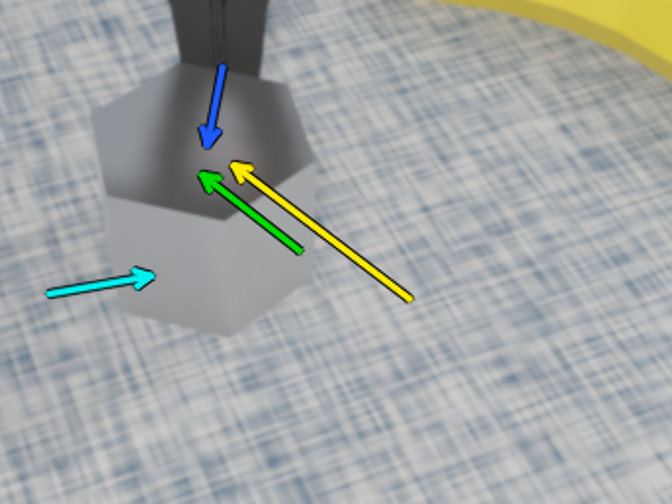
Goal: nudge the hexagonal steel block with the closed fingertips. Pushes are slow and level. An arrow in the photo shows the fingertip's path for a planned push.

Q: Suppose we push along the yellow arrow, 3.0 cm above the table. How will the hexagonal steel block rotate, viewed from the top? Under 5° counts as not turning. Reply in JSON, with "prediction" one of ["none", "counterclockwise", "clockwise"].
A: {"prediction": "counterclockwise"}
